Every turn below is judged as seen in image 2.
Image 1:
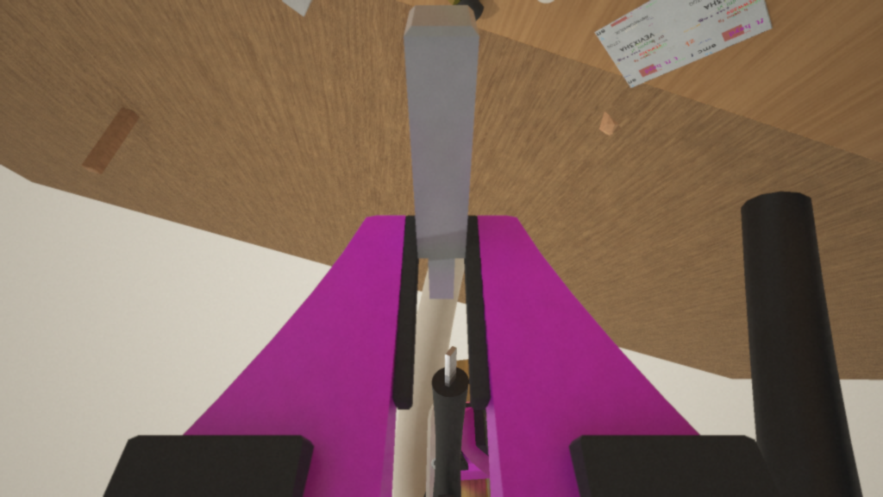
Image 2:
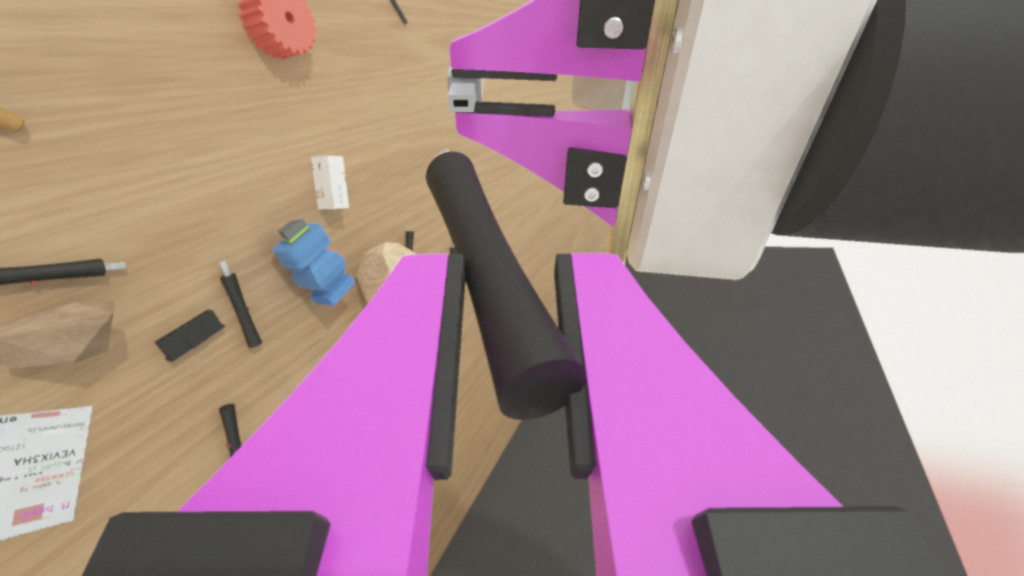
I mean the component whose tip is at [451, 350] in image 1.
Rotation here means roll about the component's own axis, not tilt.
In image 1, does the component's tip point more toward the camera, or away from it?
toward

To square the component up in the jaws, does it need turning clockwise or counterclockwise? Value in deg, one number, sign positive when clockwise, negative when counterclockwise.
+30.5

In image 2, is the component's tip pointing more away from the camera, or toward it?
away
